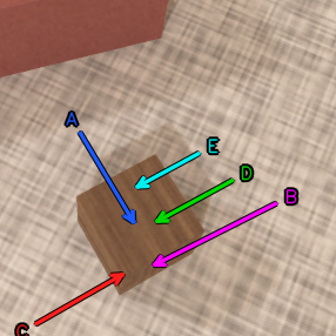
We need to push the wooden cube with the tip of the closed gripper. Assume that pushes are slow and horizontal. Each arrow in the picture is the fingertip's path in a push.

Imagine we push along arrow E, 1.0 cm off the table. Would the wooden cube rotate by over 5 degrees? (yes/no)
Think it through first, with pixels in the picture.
The push goes from [198, 153] to [137, 186].
In the picture, it goes mostly left.
The center of mass is at [137, 226]. Projected to the push's height, it's at [136, 230].
The push's line passes above the center of mass.
Pushing left, above the center of mass, turns it counterclockwise.
Answer: yes
